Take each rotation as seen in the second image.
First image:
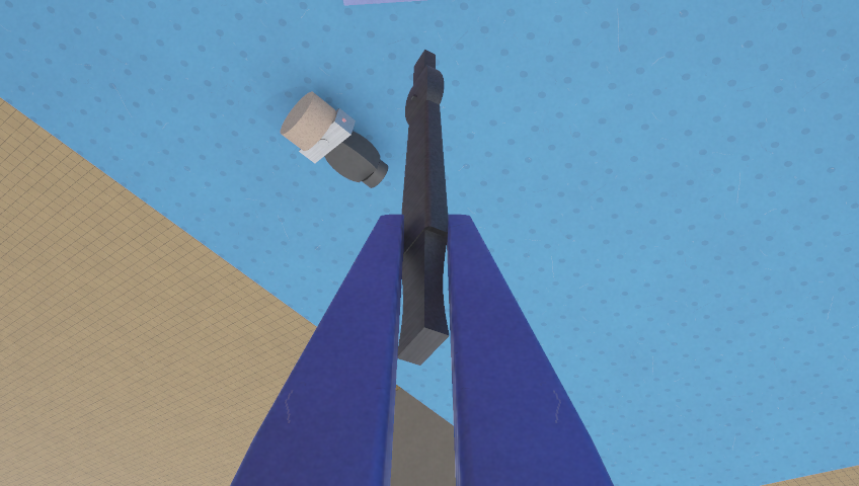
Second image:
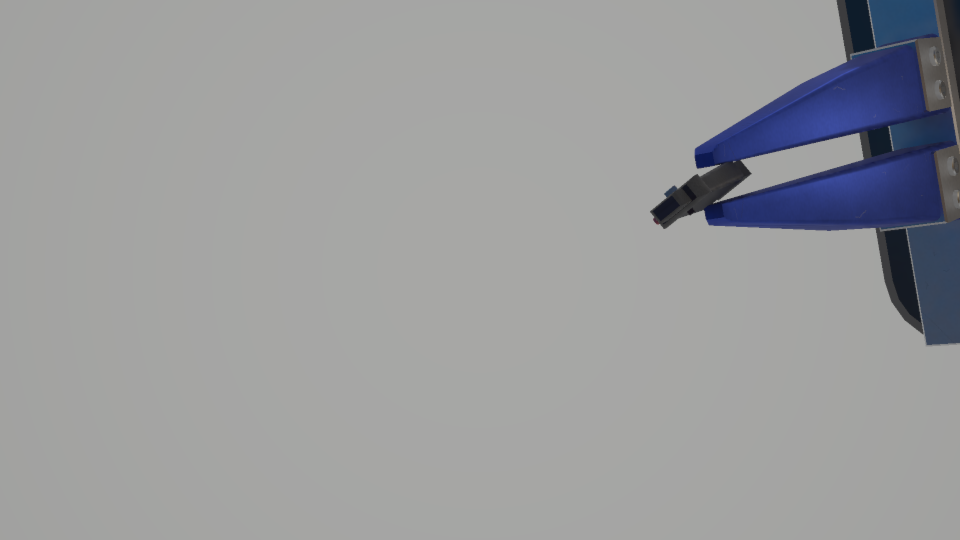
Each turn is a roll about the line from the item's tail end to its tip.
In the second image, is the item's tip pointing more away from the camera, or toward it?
Toward

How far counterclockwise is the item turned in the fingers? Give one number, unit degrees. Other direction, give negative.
29

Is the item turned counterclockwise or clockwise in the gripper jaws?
Counterclockwise
